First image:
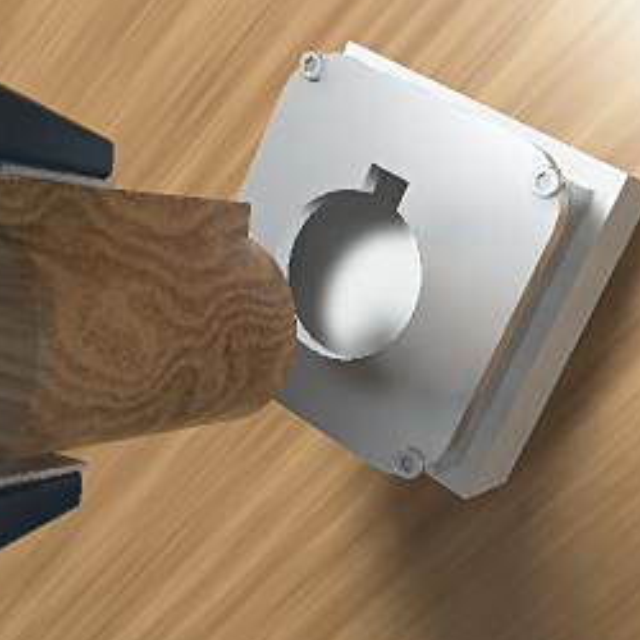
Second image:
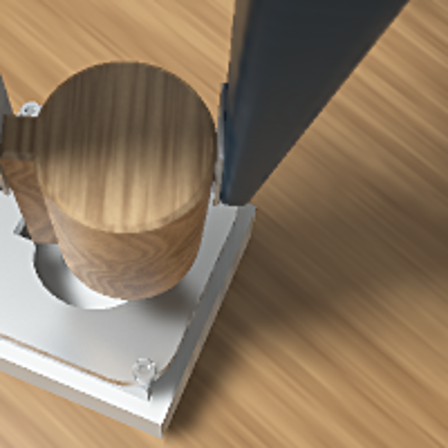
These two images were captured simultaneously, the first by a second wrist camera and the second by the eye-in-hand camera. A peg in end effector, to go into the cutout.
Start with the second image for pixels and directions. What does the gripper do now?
Tilt the peg's back end 5° to the far side, pivoting on its leading end. Twist it 20° clockwise, as seen from its back end. Move the peg 9.6 mm left and 9.4 mm to the far side. Then guide it straight in.
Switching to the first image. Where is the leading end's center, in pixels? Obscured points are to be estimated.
(226, 326)
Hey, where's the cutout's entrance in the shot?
(344, 274)
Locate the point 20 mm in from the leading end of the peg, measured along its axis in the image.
(144, 330)
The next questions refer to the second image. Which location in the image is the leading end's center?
(130, 232)
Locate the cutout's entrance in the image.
(96, 249)
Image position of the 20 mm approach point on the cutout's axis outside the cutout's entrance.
(89, 219)
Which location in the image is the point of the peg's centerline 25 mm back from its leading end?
(128, 196)
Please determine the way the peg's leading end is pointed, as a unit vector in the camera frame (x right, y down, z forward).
[-0.07, 0.25, 0.97]
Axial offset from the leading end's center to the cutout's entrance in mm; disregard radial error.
29.2 mm
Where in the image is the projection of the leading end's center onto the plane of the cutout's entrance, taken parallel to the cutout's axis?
(135, 274)
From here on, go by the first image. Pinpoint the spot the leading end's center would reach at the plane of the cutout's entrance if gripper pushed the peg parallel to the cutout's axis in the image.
(311, 323)
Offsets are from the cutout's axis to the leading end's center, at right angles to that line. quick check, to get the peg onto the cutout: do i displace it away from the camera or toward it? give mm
toward the camera, 8.2 mm
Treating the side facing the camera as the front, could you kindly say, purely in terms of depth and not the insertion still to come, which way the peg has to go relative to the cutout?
Toward the front
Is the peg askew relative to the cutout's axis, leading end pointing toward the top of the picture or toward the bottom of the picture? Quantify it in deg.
1° up
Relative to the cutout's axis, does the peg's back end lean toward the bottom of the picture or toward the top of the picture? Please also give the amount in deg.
1° down
